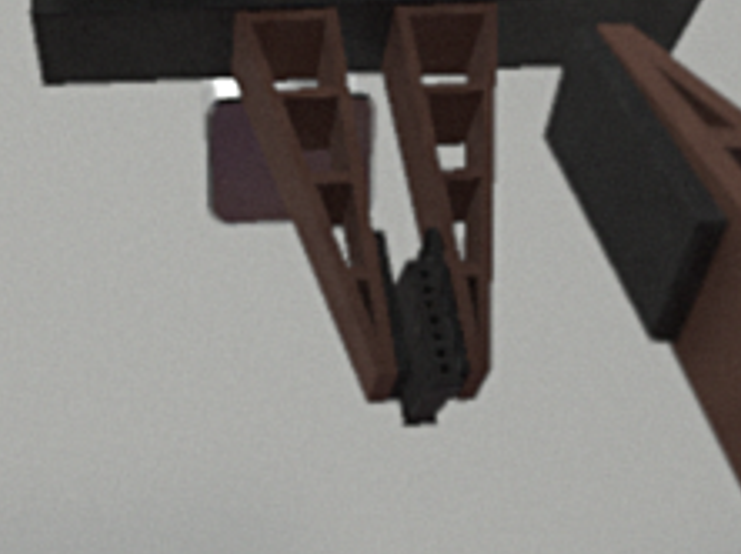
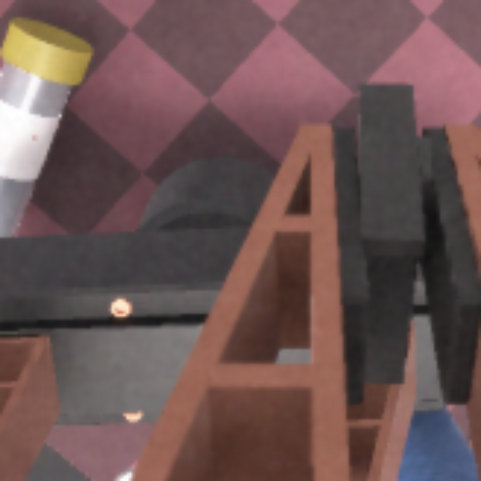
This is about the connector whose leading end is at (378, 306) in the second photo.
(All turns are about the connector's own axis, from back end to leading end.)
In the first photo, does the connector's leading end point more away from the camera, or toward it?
Toward
